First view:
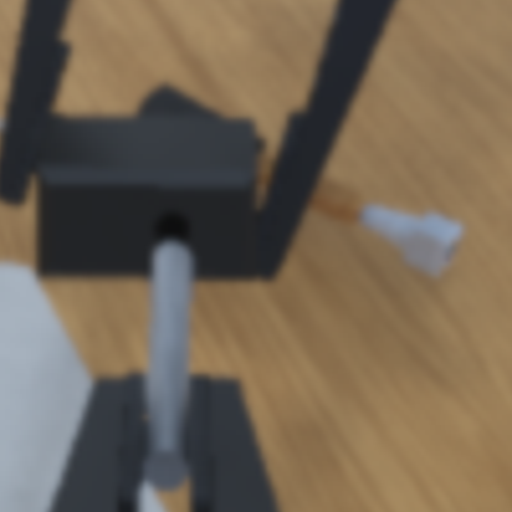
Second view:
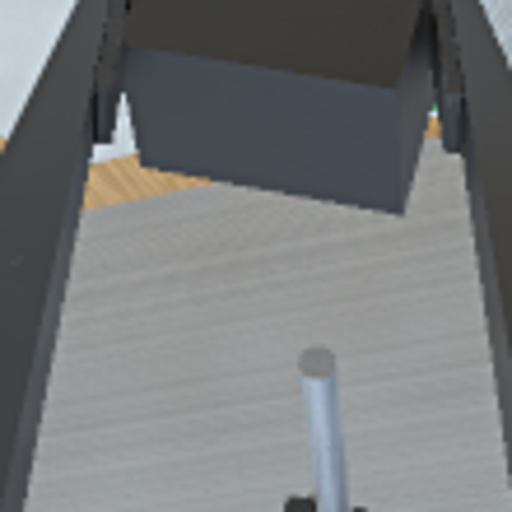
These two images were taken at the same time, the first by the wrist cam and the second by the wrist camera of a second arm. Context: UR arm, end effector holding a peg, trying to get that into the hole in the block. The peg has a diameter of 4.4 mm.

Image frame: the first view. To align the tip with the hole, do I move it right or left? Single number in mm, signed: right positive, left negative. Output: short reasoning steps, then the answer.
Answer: Tip at [172, 260], hole at [172, 229]
Gap along the axis ≈ 28.9 mm
Pushed straight in, it lands at [173, 168]
Its miss has a component of 0.3 px right
Scale that way ≈ 7.72 px/mm
Offset = 0.3 / 7.72 = 0.0 mm
Answer: 0.0

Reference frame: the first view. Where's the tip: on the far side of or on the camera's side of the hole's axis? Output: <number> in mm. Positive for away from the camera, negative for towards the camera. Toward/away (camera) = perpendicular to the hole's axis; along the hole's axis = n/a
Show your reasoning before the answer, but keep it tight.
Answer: The first view: tip at [172, 260], hole at [172, 229]
The second view: tip at [317, 362], hole at [319, 148]
Let g be the gap along the axis, d the offset away from the first view's camera, and s the offset to the right in the first view
s ≈ 0.0 mm
In the first view it looks 3.6 mm out along the axis: 0.39 g + 0.92 d = 3.6
In the second view it looks 24.0 mm out along the axis: 0.61 g - 0.74 d + 0.27 s = 24.0
Solving: g = 29.1 mm, d = -8.4 mm
Answer: -8.4
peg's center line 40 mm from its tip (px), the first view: [166, 431]
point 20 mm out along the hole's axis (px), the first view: [171, 294]
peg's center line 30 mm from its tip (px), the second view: [331, 492]
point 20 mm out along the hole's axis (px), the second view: [330, 256]
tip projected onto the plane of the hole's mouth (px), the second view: [299, 212]

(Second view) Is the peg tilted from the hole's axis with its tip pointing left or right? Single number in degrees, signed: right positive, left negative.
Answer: 0

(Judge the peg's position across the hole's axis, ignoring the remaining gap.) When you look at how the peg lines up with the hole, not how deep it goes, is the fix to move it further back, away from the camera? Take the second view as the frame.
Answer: Yes
